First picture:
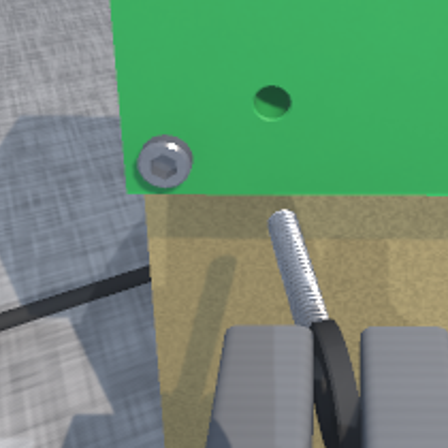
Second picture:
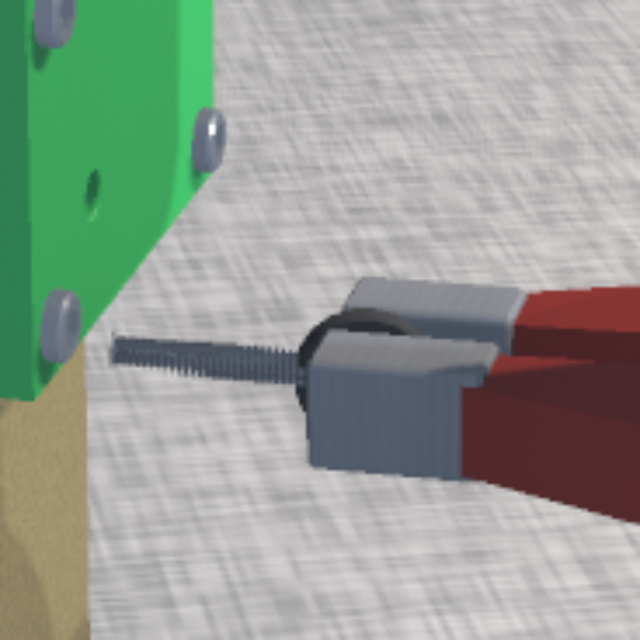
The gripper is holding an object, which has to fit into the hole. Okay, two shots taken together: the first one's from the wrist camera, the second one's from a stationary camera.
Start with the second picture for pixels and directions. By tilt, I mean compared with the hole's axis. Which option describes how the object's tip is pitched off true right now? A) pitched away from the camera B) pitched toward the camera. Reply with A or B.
B

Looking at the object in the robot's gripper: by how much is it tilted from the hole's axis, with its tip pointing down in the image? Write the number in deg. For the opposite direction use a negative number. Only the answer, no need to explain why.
-0.2

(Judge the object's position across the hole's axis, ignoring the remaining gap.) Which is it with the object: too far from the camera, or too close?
Too far from the camera, 7.4 mm.

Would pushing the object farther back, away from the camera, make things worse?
Yes

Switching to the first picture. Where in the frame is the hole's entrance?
(271, 103)

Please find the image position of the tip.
(281, 220)

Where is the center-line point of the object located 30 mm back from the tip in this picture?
(347, 438)

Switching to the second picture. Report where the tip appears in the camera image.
(110, 349)

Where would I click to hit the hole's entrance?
(93, 196)

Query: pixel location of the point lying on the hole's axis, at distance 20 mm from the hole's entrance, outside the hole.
(296, 216)

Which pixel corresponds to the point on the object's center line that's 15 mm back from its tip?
(263, 365)

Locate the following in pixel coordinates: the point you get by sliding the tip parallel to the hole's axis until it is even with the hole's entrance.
(98, 348)

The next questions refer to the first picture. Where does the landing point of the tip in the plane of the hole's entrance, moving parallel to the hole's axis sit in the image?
(282, 214)
